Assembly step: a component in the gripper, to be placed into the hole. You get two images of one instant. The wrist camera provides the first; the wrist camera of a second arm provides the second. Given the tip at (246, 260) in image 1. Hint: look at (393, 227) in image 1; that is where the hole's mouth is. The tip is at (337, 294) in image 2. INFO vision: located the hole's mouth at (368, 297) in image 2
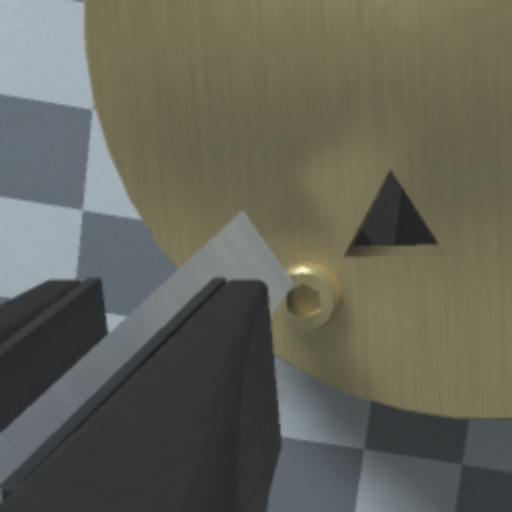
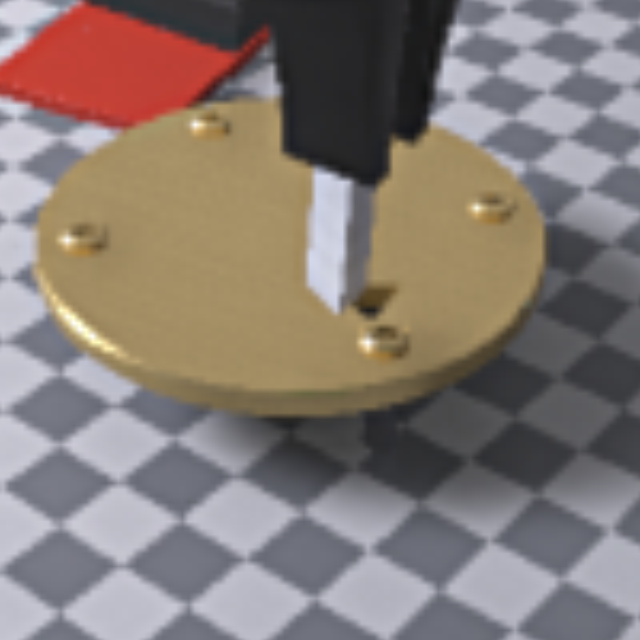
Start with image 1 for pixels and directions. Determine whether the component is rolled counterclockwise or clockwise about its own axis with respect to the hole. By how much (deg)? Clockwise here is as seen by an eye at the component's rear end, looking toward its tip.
0°
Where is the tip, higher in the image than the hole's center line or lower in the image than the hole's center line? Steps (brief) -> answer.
Tip at (246, 260), hole at (393, 227)
Gap along the axis ≈ 8.7 mm
Pushed straight in, it lands at (274, 236)
Its miss has a component of 8.5 px down in the image
Scale that way ≈ 9.65 px/mm
Offset = 8.5 / 9.65 = 0.9 mm
Answer: lower
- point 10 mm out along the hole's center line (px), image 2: (371, 241)
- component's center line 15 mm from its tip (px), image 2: (345, 203)
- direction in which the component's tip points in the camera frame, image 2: [-0.03, 0.87, 0.48]
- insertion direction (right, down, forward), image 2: [0.02, 0.87, 0.50]
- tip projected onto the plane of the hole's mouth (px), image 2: (335, 344)
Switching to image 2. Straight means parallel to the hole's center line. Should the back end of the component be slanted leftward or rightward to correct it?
It should be slanted leftward.
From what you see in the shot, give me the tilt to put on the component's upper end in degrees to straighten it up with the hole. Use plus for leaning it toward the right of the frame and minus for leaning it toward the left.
-3°
